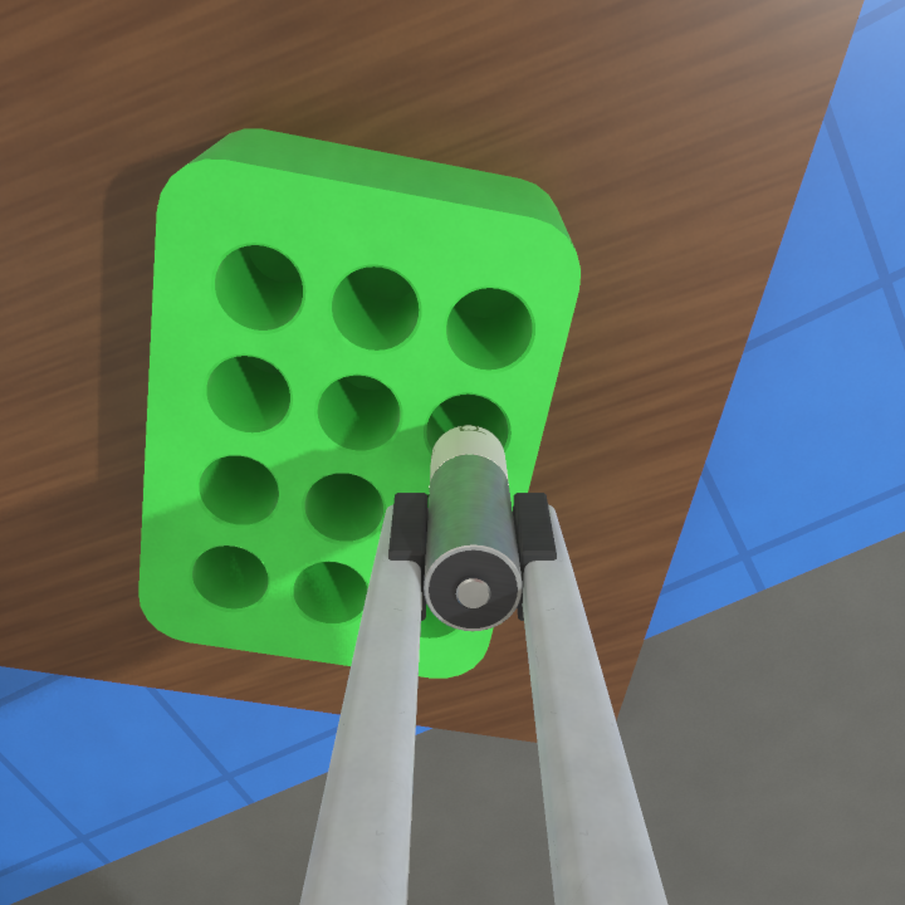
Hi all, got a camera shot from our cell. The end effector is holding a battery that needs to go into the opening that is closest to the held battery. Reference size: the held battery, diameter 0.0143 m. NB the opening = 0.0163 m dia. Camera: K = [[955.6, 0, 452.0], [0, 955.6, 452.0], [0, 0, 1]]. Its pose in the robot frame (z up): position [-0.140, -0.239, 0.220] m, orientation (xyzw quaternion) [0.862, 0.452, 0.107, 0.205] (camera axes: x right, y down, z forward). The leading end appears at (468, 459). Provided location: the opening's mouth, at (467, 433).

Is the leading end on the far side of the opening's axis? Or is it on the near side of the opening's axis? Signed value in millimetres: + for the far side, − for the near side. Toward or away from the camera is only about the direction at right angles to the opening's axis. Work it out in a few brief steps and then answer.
Leading end at (468, 459), opening at (467, 433)
Gap along the axis ≈ 6.5 mm
Pushed straight in, it lands at (467, 444)
Its miss has a component of 11.4 px to the far side
Scale that way ≈ 4.53 px/mm
Offset = 11.4 / 4.53 = 2.5 mm
Answer: 2.5
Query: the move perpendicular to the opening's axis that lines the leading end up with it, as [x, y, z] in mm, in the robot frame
[-2.1, 1.4, 0.0]
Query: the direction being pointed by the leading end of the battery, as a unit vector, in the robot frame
[0.07, -0.05, -1.00]
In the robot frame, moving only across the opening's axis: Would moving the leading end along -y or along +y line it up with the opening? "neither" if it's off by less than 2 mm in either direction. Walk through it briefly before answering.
Move right ≈ 0.0 mm, along [0.54, 0.84, 0.00]
Move to the far side ≈ -2.5 mm, along [0.84, -0.54, 0.00]
y: 0.0 × 0.84 + -2.5 × -0.54 = 1.4 mm
Answer: neither
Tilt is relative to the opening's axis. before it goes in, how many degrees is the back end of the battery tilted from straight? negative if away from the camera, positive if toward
+5°
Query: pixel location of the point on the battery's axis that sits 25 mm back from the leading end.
(470, 515)
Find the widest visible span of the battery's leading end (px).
74
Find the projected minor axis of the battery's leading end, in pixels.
68
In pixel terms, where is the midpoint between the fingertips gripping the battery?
(470, 524)
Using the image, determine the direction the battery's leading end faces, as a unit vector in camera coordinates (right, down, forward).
[0.00, -0.37, 0.93]
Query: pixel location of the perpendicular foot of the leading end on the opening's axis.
(467, 447)
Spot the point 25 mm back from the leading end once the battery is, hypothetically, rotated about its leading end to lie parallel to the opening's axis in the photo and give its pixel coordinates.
(470, 526)
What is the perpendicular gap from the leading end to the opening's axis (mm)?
2.5
